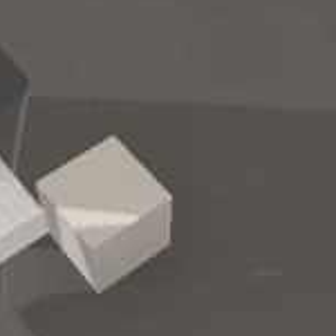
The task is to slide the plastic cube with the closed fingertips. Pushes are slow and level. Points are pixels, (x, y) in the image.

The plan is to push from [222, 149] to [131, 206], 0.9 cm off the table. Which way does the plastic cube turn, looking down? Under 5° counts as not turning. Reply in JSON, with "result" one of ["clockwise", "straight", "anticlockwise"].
{"result": "straight"}
